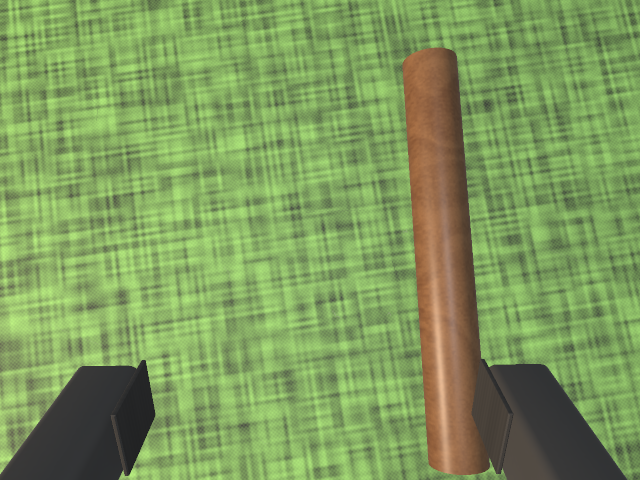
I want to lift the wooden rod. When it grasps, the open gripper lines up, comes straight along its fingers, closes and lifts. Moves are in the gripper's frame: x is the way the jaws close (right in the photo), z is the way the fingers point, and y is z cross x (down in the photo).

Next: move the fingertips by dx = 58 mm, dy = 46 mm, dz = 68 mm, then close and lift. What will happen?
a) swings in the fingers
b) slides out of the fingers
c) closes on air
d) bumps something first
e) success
e

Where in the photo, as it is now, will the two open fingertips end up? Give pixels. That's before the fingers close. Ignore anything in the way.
[372, 361] and [552, 360]

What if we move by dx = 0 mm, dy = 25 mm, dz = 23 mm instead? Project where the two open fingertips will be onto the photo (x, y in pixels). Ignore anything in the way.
[191, 403] and [440, 402]

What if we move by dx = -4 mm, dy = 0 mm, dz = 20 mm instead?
[160, 336] and [435, 335]
